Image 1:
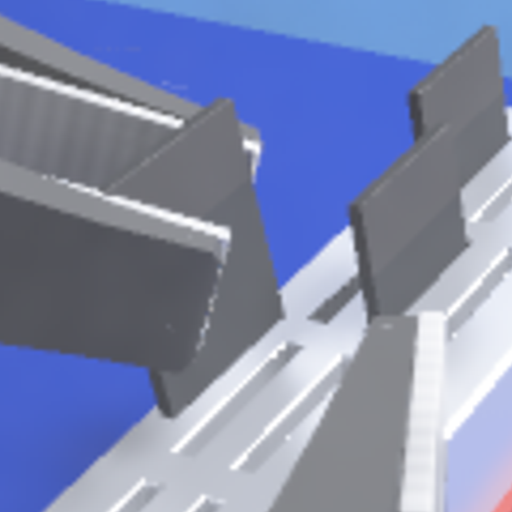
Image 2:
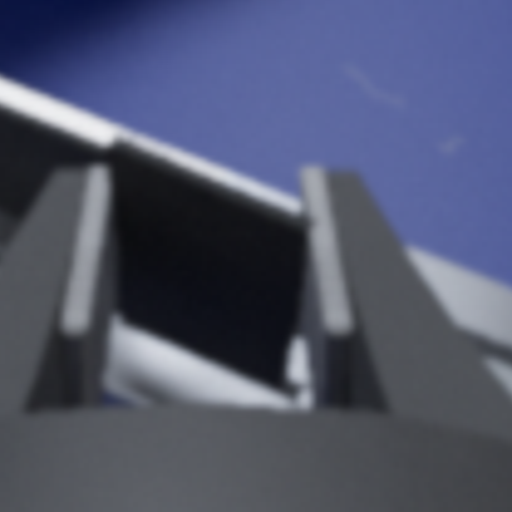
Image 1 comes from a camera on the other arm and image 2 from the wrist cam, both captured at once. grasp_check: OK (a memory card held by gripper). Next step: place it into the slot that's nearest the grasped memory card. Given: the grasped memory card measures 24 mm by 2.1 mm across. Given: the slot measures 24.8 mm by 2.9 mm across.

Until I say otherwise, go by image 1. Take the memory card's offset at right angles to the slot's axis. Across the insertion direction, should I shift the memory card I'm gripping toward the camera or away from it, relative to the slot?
I should shift it toward the camera.

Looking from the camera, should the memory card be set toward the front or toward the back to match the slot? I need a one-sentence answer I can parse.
It should be set toward the front.

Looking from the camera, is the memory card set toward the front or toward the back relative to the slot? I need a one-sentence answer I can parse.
It is set toward the back.

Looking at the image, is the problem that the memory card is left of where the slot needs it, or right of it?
It's left of it.

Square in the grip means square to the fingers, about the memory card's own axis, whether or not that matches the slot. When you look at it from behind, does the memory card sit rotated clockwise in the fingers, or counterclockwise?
clockwise

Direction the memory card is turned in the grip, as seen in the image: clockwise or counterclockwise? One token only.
clockwise
